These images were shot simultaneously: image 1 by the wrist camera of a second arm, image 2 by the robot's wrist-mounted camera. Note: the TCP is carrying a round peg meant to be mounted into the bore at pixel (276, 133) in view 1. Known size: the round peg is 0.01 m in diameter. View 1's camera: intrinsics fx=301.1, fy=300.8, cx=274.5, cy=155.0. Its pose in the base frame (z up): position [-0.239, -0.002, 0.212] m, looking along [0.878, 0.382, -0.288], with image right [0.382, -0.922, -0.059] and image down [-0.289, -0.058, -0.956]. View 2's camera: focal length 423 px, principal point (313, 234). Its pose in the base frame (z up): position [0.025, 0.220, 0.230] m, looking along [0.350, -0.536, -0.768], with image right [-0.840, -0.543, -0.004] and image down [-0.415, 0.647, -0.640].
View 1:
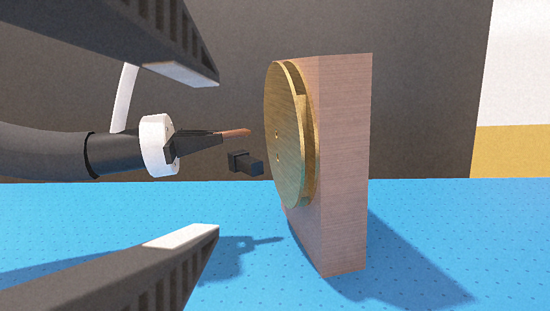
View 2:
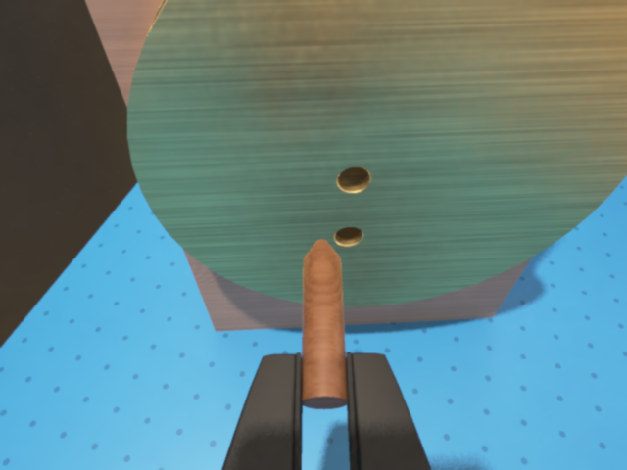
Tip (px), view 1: (250, 131)
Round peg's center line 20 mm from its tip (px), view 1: (233, 134)
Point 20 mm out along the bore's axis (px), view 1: (258, 135)
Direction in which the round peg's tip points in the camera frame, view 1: [0.98, -0.16, 0.14]
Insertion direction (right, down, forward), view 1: [0.97, -0.12, 0.20]
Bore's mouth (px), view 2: (354, 180)
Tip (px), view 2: (321, 242)
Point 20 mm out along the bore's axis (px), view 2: (361, 227)
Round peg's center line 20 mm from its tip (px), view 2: (322, 308)
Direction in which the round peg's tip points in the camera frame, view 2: [0.00, -0.80, 0.60]
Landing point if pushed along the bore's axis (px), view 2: (316, 175)
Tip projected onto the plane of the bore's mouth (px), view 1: (273, 129)
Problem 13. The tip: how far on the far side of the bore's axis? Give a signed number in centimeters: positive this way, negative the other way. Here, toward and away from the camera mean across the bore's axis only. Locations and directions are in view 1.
+1.1
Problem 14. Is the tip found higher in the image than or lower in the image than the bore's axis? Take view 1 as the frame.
Higher
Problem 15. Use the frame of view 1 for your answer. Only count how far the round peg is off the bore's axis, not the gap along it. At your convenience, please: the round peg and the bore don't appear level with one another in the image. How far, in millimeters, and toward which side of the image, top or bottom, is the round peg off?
Toward the top, 5 mm
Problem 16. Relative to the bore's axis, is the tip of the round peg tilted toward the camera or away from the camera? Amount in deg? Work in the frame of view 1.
Toward, 3°
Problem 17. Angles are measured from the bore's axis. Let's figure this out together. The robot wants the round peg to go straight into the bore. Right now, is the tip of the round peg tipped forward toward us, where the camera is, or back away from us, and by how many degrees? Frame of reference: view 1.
Forward toward us, 3 degrees.
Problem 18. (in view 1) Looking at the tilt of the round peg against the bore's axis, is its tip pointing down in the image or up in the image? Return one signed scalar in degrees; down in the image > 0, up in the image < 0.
-2
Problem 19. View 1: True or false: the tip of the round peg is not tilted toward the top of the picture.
False
